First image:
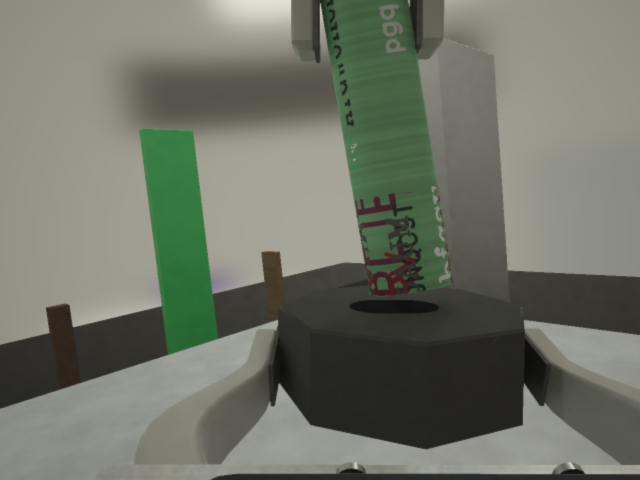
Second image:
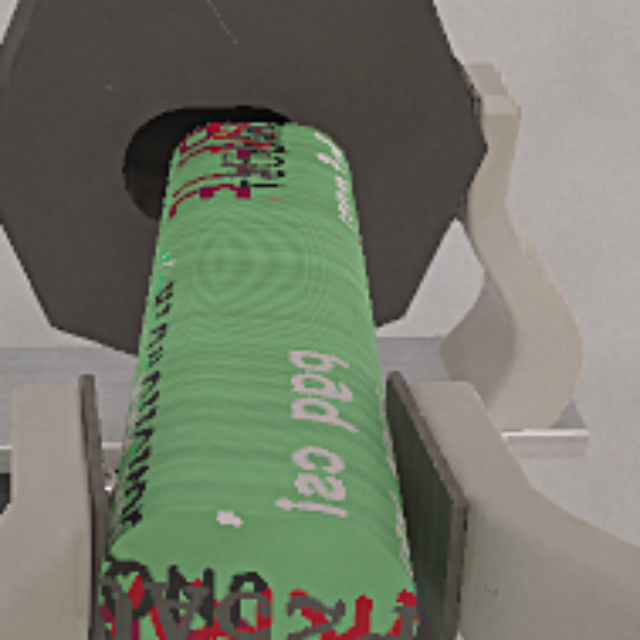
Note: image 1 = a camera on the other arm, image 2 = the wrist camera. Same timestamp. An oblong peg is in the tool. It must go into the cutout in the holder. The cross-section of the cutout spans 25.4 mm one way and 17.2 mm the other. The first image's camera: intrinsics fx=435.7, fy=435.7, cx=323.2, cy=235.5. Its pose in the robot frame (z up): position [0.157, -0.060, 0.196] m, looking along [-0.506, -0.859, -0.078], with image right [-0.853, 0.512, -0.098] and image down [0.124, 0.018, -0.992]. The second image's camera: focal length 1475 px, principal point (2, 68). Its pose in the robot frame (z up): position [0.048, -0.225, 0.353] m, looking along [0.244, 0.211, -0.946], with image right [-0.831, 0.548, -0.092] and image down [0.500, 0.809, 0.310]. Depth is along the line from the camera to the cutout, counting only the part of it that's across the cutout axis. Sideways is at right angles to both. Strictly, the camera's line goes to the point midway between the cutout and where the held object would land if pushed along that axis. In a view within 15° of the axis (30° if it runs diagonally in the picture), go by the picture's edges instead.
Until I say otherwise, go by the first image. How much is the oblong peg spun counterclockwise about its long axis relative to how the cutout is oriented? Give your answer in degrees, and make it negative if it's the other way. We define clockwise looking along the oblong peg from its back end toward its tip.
-1
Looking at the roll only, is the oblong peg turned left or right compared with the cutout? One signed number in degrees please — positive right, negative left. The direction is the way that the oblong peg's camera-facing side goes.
-1
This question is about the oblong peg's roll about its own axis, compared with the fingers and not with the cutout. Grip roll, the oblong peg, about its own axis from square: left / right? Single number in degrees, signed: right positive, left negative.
0
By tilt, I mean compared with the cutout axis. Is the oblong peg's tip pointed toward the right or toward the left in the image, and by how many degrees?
Toward the right, 10°
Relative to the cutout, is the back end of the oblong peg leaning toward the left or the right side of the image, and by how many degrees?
Toward the left side, 10 degrees
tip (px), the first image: (410, 287)
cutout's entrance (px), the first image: (393, 306)
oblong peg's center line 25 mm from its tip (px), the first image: (396, 200)
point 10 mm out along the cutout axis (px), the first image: (393, 271)
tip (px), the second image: (259, 178)
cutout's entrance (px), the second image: (216, 167)
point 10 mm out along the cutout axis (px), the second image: (226, 195)
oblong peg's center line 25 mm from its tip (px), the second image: (258, 255)
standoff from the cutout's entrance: 5.5 mm
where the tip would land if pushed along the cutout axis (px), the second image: (252, 164)
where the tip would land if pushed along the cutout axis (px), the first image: (410, 305)
